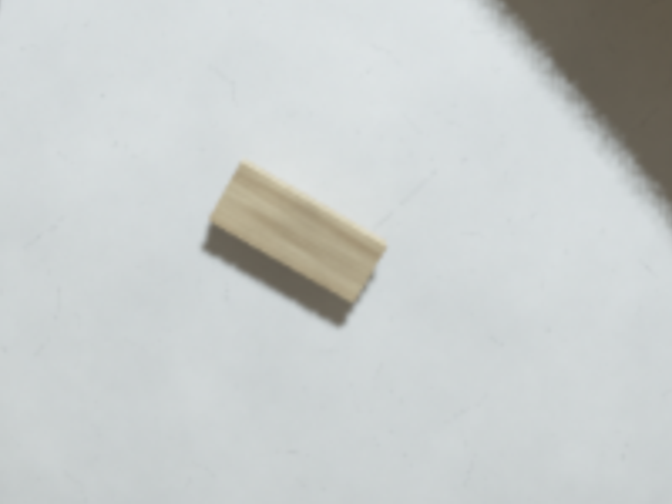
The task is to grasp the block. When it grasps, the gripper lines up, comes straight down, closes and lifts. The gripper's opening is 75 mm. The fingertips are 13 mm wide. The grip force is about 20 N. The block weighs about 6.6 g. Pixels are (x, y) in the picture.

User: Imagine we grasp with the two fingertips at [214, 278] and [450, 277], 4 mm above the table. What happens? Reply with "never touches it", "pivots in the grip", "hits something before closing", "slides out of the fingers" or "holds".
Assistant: slides out of the fingers
